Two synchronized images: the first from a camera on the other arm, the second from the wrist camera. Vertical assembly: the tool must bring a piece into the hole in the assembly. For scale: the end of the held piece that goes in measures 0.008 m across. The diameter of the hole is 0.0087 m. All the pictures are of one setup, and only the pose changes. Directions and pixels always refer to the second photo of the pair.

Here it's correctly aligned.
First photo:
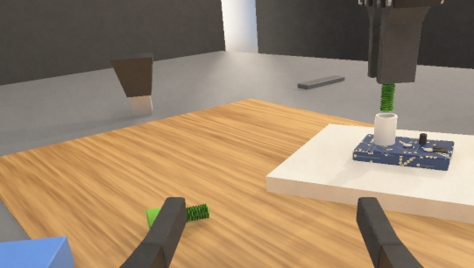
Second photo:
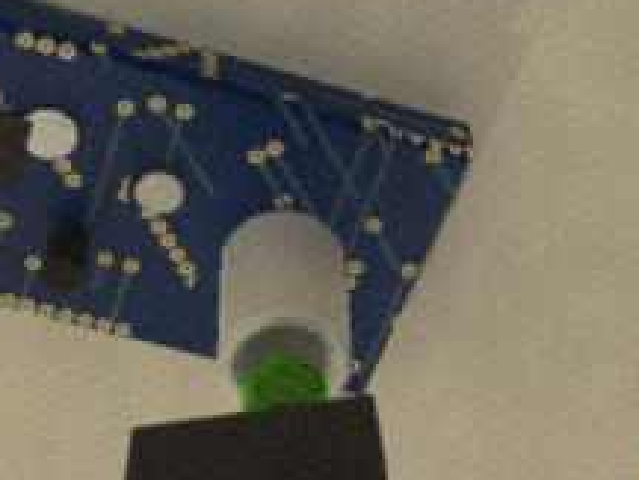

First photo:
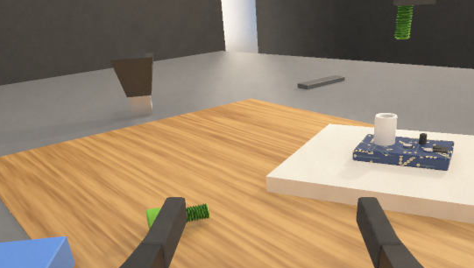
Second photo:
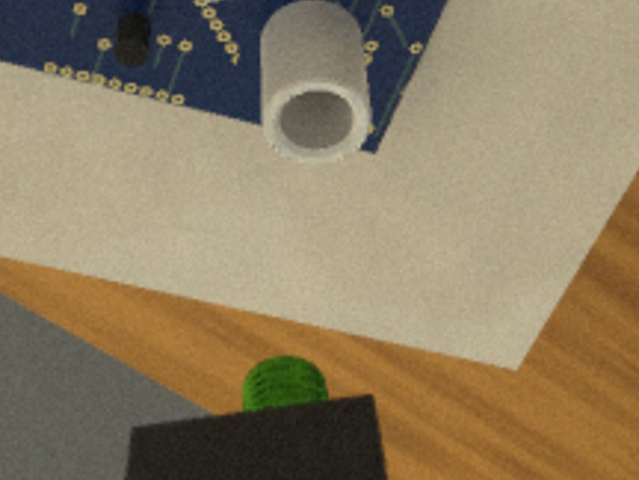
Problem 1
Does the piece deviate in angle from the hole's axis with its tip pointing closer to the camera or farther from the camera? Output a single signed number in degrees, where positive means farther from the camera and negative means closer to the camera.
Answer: +7
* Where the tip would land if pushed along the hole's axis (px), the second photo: [275, 106]
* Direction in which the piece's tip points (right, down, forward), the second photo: [-0.01, -0.49, 0.87]

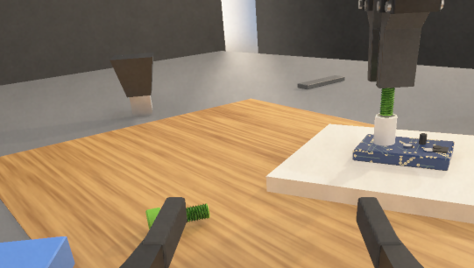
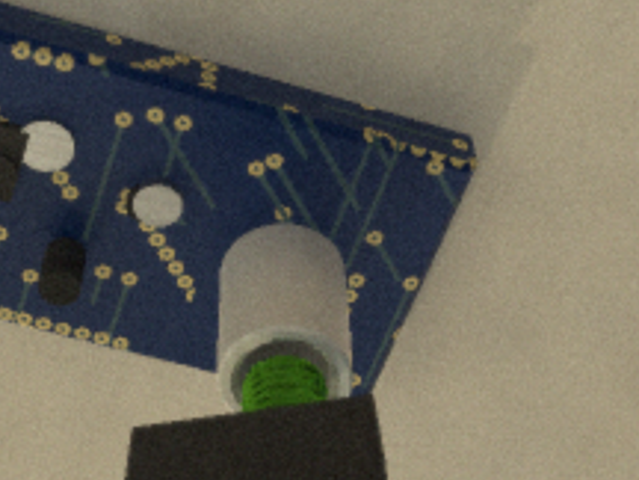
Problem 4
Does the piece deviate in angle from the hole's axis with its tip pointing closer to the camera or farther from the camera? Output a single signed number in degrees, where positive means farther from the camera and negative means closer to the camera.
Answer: 0
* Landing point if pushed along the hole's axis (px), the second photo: [284, 382]
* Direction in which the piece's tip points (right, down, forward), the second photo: [-0.01, -0.49, 0.87]

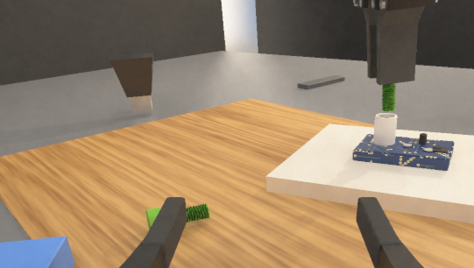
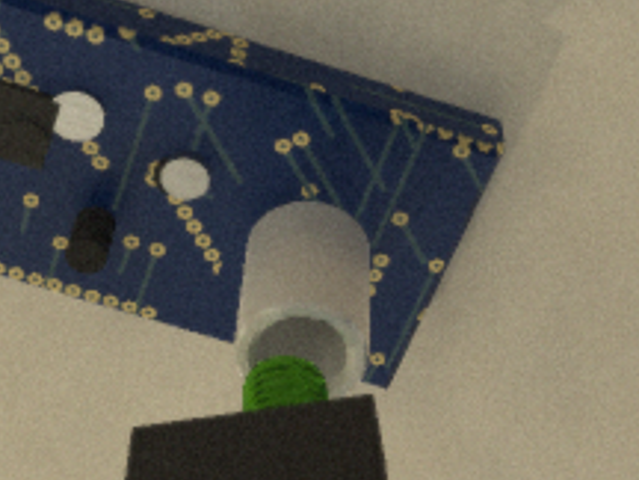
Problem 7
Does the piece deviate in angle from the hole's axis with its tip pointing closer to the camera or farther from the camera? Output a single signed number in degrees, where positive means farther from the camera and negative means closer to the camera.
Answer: +1
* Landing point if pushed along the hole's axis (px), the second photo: [286, 365]
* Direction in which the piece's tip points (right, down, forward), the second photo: [-0.01, -0.49, 0.87]

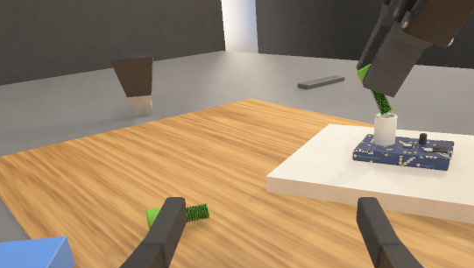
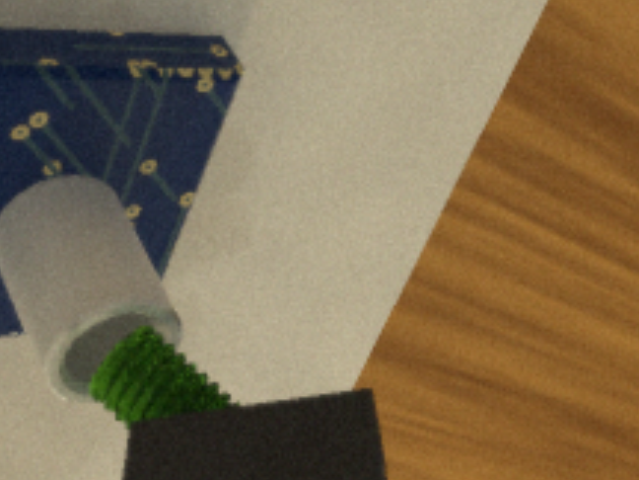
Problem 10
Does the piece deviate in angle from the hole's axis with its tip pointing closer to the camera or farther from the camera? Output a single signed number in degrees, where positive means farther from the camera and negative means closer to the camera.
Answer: -20
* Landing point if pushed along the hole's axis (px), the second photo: [112, 343]
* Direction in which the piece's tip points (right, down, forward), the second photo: [-0.75, -0.59, 0.31]

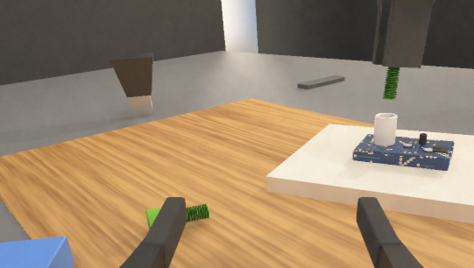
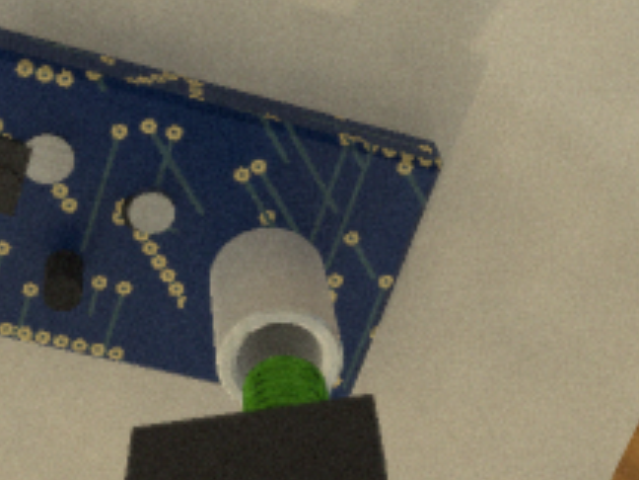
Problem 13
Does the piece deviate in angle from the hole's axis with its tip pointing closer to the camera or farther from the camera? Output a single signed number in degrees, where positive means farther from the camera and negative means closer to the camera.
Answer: -5
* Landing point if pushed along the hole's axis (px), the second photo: [275, 325]
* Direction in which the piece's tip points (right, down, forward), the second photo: [-0.01, -0.49, 0.87]
